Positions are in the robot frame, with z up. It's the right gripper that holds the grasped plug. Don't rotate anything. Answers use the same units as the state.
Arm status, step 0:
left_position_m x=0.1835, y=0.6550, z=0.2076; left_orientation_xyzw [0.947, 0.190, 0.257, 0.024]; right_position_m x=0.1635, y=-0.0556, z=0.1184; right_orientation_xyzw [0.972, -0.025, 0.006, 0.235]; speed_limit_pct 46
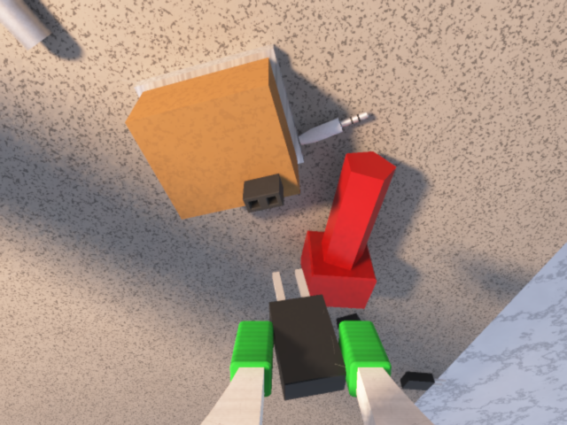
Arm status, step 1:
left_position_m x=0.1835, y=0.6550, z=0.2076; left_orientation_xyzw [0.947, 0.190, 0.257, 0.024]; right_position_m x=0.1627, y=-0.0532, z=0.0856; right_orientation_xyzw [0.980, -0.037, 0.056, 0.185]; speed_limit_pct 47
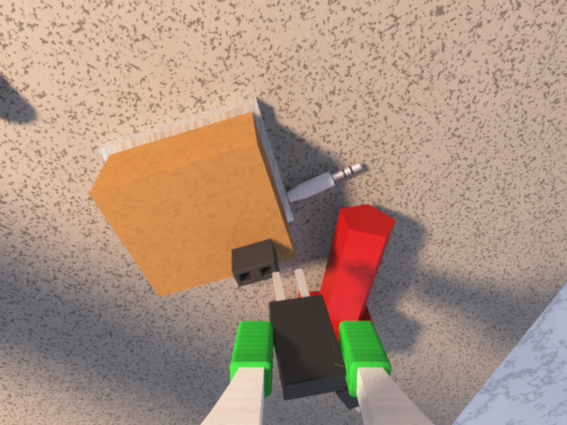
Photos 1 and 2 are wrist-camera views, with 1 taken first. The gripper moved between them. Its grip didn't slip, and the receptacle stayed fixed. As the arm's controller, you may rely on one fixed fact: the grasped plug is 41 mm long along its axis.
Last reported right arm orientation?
[0.980, -0.037, 0.056, 0.185]

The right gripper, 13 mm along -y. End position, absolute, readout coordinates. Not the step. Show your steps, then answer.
Now at x=0.1627, y=-0.0532, z=0.0856
Move by x=0.0000, y=-0.0130, z=0.0000
x: 0.1627 + 0.0000 = 0.1627
y: -0.0532 - 0.0130 = -0.0662
z: 0.0856 + 0.0000 = 0.0856
So: x=0.1627, y=-0.0662, z=0.0856
